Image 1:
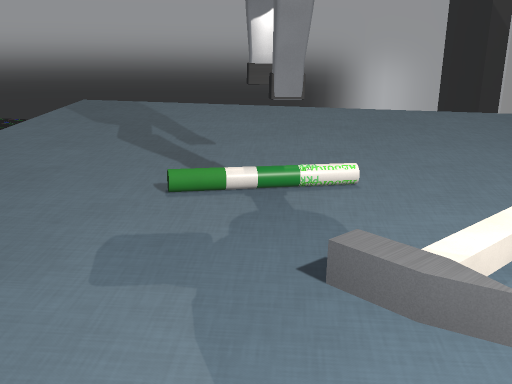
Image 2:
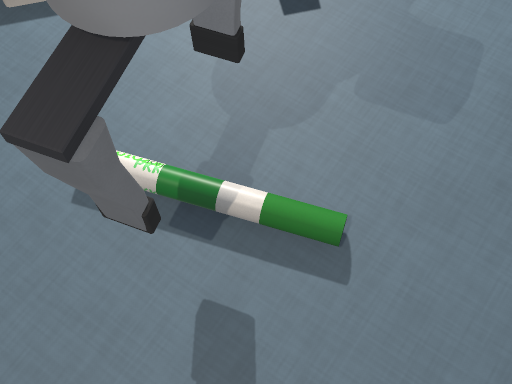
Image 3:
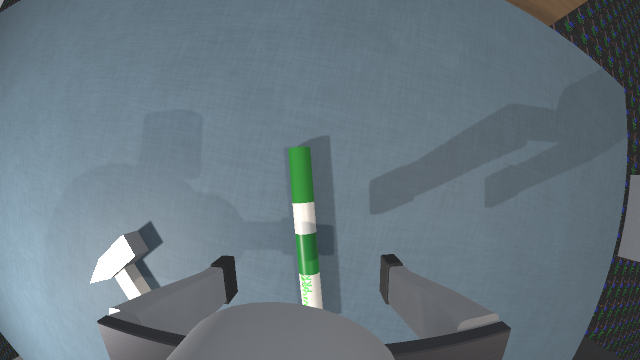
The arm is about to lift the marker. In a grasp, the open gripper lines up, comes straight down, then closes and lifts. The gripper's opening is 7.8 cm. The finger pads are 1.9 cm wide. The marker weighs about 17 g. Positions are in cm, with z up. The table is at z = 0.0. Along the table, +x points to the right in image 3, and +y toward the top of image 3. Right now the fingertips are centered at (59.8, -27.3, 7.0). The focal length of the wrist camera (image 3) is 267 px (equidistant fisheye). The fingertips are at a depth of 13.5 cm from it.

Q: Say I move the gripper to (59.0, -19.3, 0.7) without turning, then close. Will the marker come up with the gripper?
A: Yes.

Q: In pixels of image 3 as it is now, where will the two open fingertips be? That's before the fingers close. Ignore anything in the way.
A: (250, 142) and (353, 139)

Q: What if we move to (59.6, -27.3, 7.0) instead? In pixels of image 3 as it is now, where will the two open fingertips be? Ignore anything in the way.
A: (233, 274) and (376, 273)

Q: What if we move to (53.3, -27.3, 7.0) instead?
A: (142, 262) and (258, 273)
